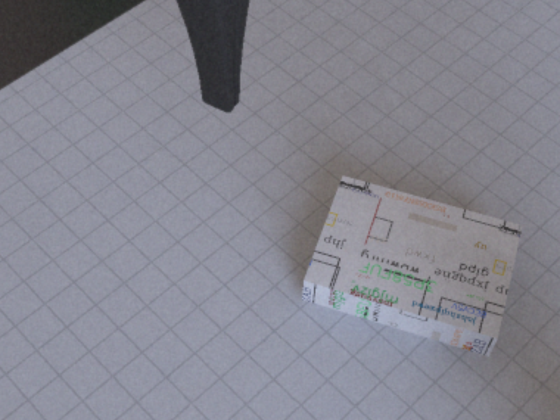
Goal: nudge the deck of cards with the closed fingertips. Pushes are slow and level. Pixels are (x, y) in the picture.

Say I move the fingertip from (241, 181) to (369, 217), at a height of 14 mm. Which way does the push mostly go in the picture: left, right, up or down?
right

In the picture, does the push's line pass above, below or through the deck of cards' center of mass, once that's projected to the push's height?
Above it

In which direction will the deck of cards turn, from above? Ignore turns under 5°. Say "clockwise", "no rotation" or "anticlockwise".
clockwise
